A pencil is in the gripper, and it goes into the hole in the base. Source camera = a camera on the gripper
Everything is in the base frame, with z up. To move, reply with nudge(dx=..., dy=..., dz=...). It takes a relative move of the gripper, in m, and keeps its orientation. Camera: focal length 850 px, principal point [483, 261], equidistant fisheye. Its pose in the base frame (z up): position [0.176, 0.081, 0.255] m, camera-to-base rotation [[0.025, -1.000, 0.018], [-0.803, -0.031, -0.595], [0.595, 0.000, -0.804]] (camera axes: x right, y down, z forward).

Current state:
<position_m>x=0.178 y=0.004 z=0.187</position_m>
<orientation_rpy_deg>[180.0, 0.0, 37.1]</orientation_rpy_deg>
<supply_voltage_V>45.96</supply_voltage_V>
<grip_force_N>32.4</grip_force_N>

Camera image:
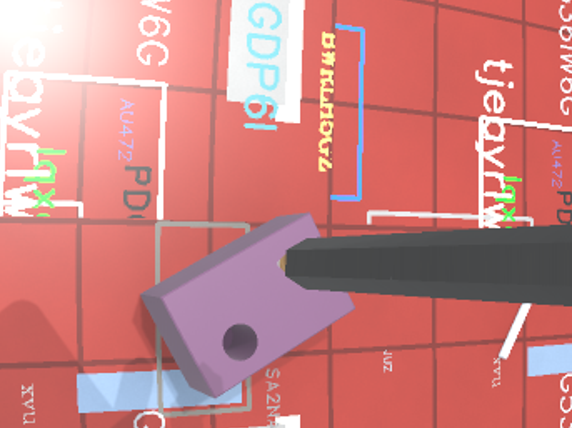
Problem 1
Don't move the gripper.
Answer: nudge(dx=0.000, dy=0.000, dz=0.000)
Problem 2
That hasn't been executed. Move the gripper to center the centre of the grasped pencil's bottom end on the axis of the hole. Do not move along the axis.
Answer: nudge(dx=-0.024, dy=-0.016, dz=0.000)
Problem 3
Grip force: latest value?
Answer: 32.4 N
